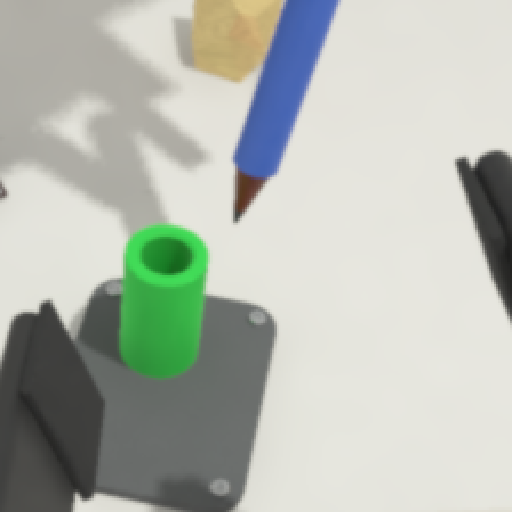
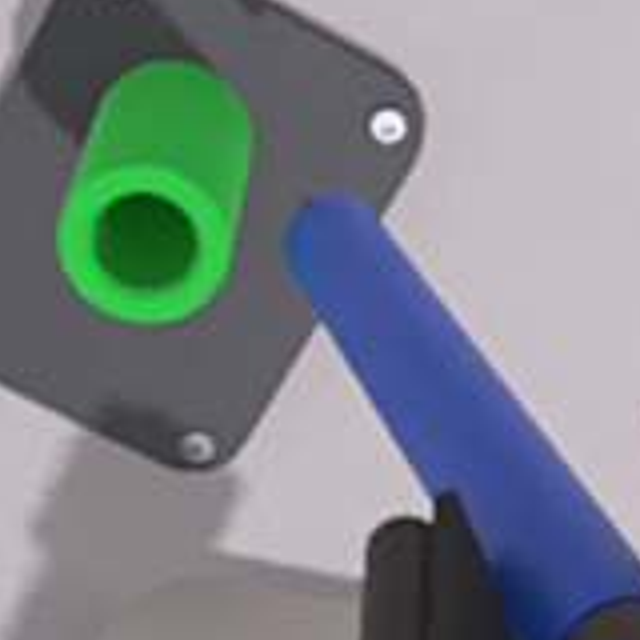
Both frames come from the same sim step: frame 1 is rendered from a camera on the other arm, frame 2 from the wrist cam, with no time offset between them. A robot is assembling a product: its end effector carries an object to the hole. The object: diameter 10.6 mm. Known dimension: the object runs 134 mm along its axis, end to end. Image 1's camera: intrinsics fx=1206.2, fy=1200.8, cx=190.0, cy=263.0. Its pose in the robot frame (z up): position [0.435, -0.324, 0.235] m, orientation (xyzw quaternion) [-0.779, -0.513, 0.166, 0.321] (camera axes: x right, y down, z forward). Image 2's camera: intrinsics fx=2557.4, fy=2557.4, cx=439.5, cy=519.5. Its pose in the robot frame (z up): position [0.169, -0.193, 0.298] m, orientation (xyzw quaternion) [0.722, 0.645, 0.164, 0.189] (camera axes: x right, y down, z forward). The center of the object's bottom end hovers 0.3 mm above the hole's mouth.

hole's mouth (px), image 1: (166, 253)
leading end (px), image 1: (235, 222)
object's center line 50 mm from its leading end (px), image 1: (302, 29)
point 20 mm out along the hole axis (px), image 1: (172, 189)
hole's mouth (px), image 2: (143, 244)
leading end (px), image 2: (305, 203)
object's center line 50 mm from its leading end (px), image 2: (402, 343)
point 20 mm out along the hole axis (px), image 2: (122, 320)
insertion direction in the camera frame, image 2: [0.01, -0.48, 0.88]
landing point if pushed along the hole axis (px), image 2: (305, 202)
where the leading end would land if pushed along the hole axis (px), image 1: (235, 223)

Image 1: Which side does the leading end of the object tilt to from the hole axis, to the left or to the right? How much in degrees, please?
left, 10 deg

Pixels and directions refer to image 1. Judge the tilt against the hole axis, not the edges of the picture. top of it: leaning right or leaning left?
right

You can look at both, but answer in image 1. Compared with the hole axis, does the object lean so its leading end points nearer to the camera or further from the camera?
nearer

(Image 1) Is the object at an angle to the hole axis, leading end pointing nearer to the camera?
yes

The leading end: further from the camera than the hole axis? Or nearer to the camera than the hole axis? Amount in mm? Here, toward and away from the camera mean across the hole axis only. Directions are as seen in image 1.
further, 11.7 mm

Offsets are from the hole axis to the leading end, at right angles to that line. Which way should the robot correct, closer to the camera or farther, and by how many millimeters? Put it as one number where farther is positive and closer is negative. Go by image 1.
-11.7 mm

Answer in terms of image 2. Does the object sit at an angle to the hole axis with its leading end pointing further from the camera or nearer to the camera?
further

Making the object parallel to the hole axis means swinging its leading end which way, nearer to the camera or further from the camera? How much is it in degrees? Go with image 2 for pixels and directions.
nearer, 10 deg

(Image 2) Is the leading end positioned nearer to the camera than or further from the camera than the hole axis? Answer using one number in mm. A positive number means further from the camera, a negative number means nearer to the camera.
-9.1

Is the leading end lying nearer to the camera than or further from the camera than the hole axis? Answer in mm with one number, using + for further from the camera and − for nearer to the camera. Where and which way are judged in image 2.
-9.1
